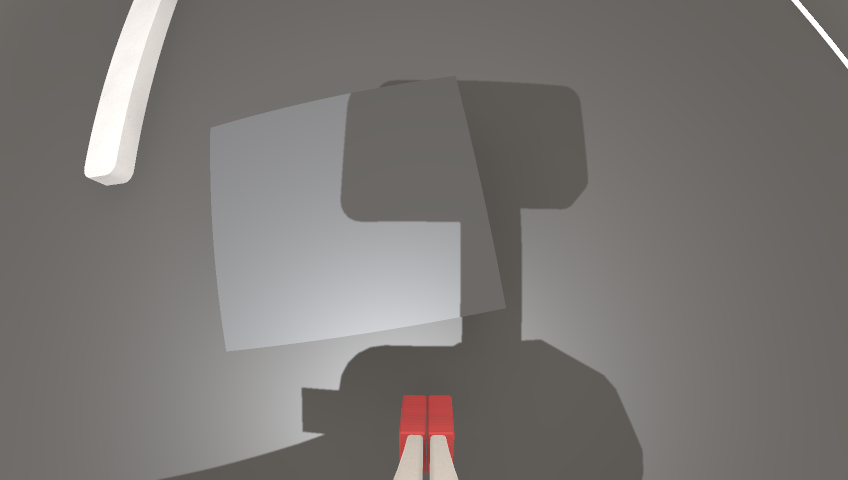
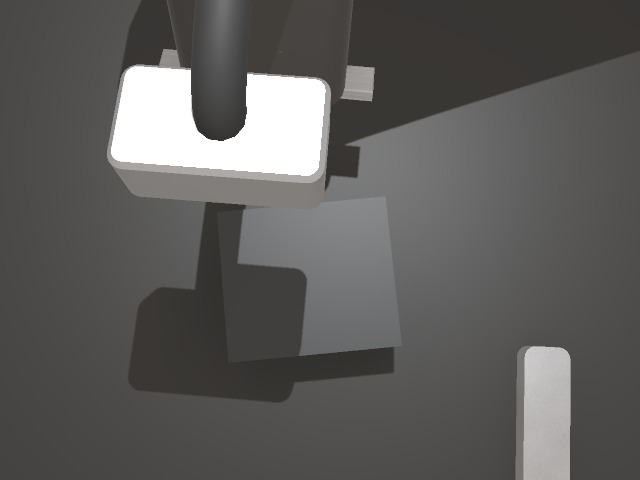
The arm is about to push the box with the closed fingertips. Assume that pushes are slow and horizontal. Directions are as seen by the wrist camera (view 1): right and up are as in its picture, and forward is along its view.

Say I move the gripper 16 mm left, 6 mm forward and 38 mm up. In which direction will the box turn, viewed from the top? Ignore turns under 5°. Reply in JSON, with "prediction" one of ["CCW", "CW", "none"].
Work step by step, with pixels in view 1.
The push goes from [426, 415] to [373, 286].
In view 1, it goes mostly up.
The center of mass is at [350, 219].
The push's line passes through the center of mass.
Pushing up, through the center of mass, slides it with almost no turn.
Answer: {"prediction": "none"}
